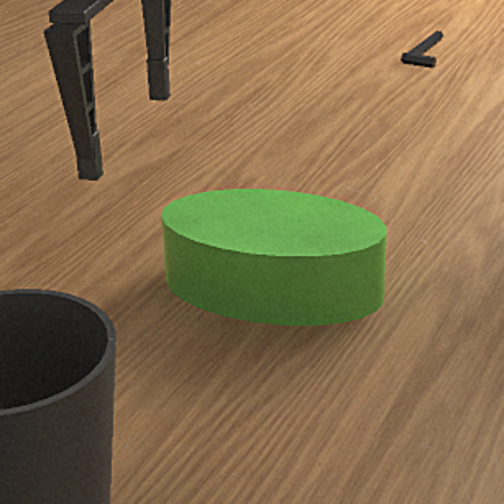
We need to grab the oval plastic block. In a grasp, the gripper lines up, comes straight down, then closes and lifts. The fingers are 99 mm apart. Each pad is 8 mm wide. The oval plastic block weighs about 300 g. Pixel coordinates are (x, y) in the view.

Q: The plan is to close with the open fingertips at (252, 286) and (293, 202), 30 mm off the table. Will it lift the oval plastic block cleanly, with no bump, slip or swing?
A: Yes.
